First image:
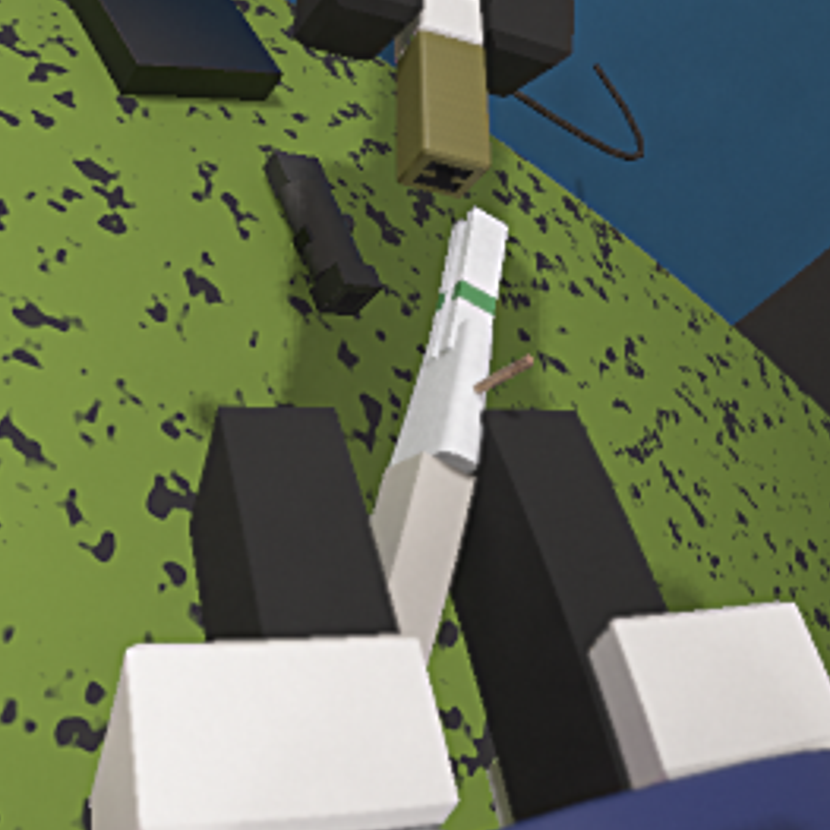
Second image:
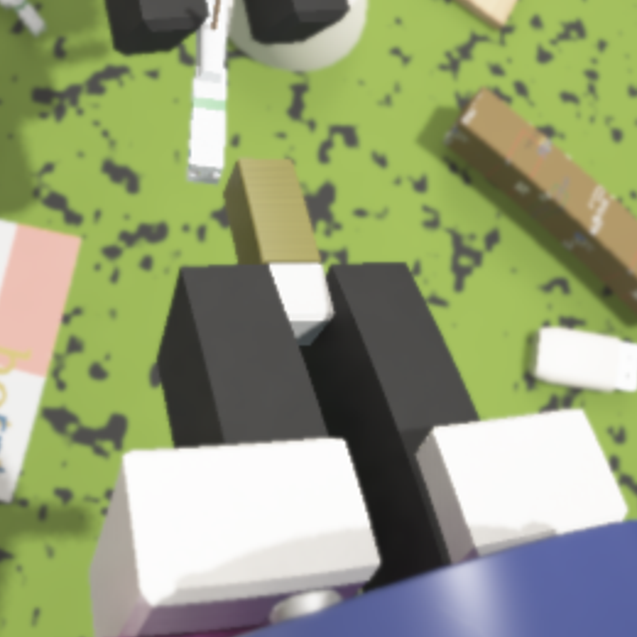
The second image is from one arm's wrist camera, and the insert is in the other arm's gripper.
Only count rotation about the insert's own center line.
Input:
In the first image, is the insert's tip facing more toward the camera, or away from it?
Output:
Away
